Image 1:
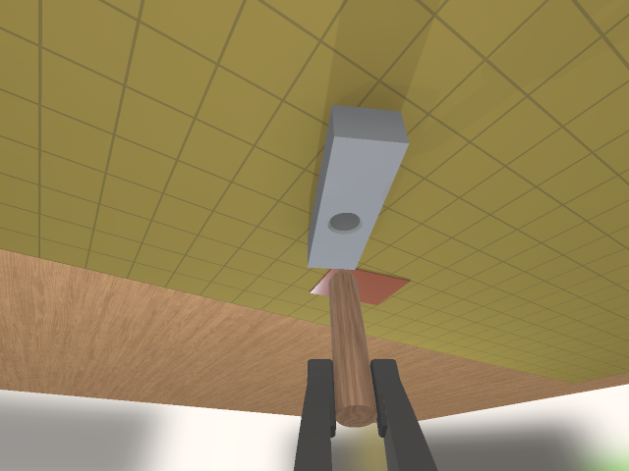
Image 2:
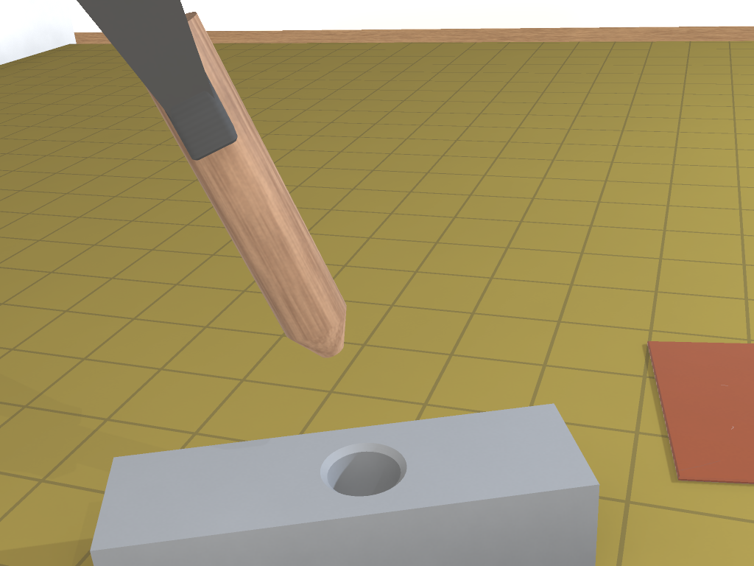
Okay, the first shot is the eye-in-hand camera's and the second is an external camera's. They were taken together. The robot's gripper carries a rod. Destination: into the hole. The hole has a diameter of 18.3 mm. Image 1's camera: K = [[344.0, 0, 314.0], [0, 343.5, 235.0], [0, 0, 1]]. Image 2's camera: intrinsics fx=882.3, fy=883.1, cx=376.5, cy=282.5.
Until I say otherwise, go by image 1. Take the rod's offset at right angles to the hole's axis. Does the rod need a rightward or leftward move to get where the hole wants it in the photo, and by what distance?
Rightward, 4 mm
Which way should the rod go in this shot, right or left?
It should go right.
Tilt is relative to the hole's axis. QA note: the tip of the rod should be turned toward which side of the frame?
Right
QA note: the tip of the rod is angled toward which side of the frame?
Left
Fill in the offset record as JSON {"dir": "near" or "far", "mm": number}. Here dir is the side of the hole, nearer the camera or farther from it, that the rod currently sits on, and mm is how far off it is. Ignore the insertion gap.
{"dir": "near", "mm": 6}
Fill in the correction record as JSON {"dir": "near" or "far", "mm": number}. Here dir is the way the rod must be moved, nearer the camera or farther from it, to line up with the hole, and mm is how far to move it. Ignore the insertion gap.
{"dir": "far", "mm": 6}
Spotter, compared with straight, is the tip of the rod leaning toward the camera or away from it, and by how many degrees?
Away from the camera, 20°
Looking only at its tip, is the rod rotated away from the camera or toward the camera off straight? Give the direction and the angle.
Away from the camera, 20°
